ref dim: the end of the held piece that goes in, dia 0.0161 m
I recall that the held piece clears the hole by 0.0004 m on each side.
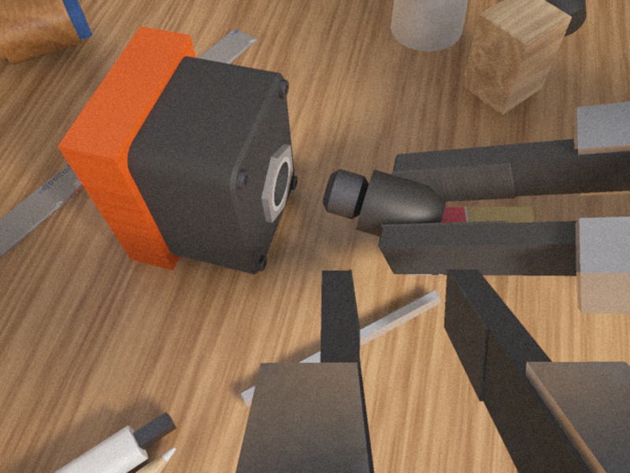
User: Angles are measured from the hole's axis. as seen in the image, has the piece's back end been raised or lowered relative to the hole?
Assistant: it's been lowered.
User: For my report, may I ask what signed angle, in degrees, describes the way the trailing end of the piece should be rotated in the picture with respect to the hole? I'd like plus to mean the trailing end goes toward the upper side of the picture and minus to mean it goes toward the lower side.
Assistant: +4°
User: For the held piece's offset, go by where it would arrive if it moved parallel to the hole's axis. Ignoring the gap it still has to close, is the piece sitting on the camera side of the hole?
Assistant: Yes
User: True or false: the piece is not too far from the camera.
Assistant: True
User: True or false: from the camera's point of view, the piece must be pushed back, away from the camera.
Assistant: True
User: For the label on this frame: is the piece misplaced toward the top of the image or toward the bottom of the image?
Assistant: Top
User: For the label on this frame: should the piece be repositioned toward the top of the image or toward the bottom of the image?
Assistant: Bottom
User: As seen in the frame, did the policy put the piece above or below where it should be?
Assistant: Above
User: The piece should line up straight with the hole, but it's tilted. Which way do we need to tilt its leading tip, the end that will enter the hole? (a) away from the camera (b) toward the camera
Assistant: a
